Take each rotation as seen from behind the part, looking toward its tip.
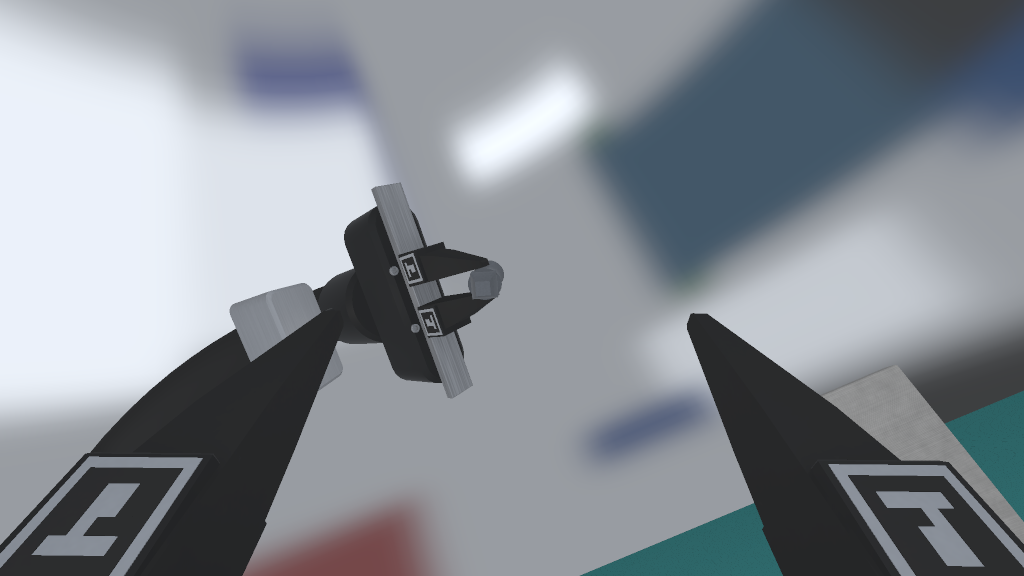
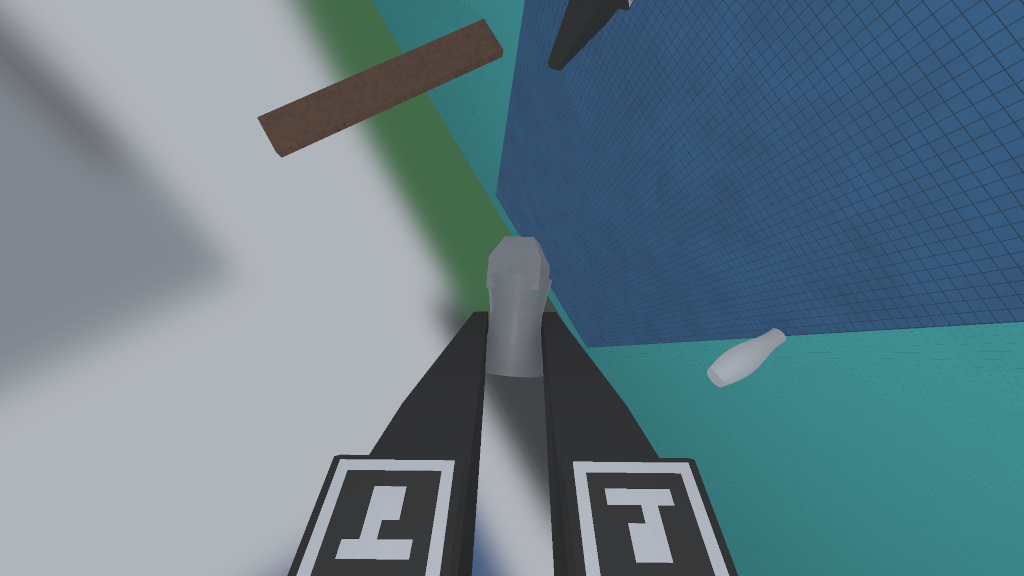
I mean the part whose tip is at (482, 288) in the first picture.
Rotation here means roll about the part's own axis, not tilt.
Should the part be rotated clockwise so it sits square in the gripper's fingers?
Yes
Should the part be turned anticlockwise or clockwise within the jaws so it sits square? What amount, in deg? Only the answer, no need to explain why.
Clockwise, 14 degrees
